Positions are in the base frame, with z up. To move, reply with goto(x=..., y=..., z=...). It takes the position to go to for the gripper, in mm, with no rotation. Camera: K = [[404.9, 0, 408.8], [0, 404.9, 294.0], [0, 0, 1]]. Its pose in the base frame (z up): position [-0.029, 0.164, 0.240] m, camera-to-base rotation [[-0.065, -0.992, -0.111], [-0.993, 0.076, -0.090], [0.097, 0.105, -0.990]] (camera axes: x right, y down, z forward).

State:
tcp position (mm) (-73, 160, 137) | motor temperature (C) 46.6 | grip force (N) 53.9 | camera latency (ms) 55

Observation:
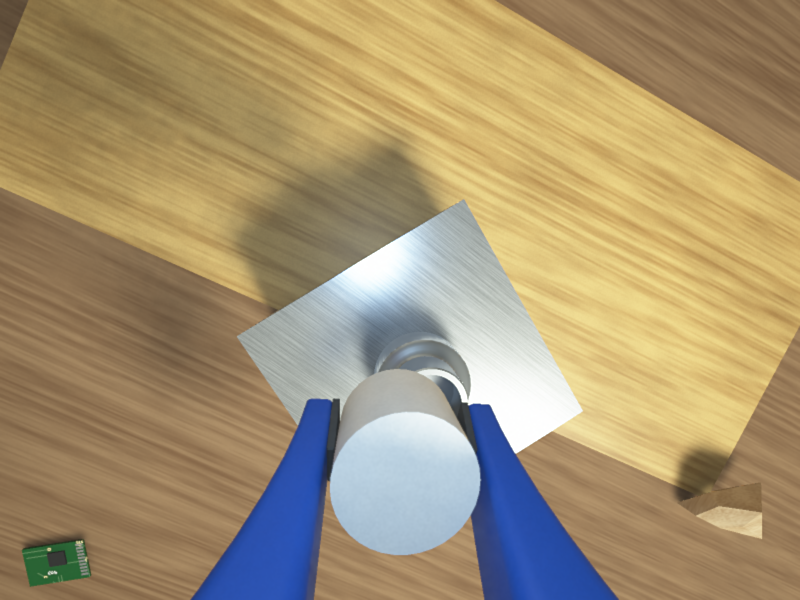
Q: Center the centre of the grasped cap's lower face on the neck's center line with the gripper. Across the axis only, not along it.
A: goto(x=-80, y=147, z=137)
